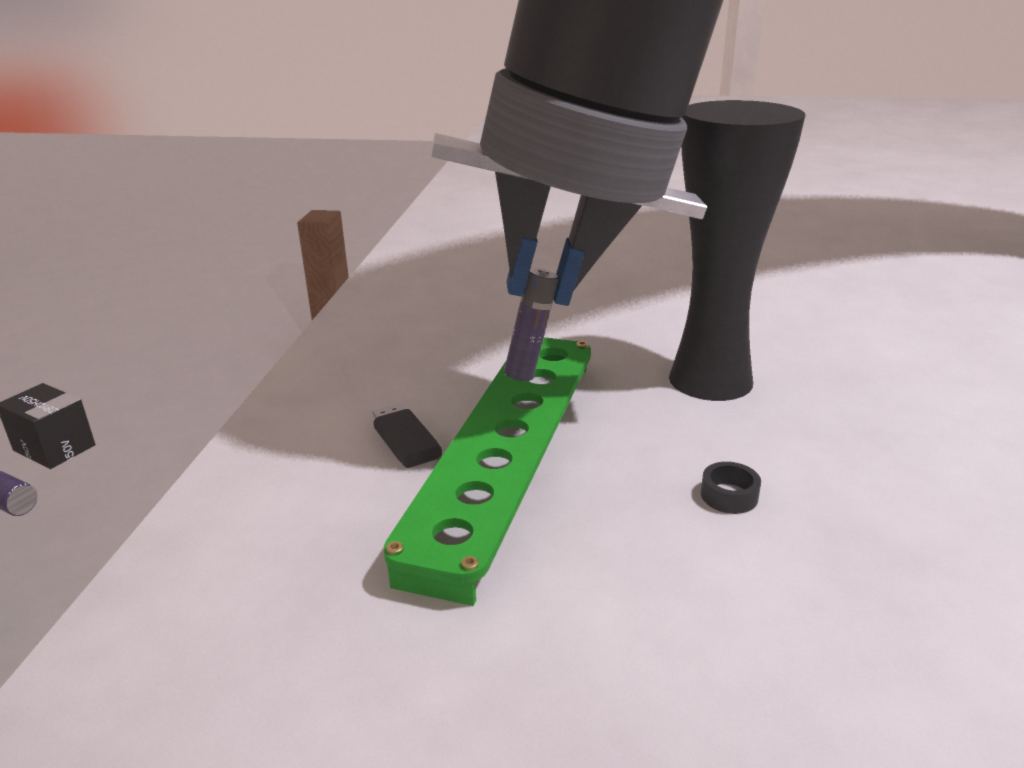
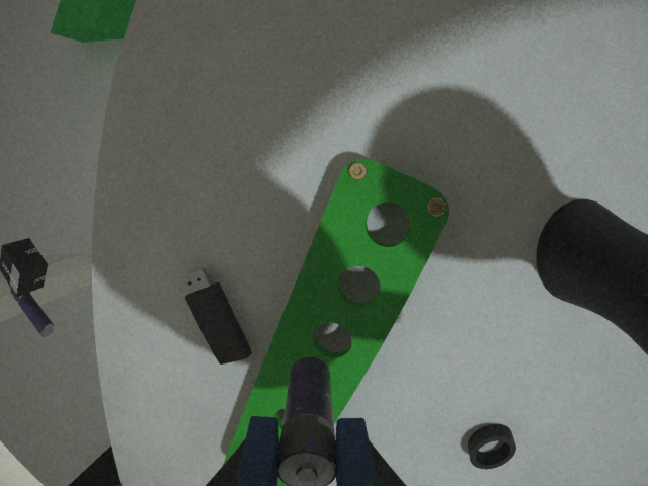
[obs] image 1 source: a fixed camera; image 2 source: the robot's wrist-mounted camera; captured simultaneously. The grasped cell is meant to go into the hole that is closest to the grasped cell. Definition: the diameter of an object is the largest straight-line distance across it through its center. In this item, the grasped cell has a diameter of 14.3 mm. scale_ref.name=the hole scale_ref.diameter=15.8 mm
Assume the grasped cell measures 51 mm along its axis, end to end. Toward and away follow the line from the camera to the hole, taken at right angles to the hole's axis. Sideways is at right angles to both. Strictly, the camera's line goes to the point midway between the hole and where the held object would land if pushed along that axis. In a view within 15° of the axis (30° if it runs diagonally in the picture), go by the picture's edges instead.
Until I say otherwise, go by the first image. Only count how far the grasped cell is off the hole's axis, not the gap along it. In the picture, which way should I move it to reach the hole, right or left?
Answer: right

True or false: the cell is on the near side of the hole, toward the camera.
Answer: True

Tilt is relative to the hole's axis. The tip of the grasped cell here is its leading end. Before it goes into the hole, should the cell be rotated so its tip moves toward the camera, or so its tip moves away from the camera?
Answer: It should be rotated so its tip moves away from the camera.

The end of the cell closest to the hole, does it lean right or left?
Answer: It leans left.

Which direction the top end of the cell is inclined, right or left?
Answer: It is inclined to the right.
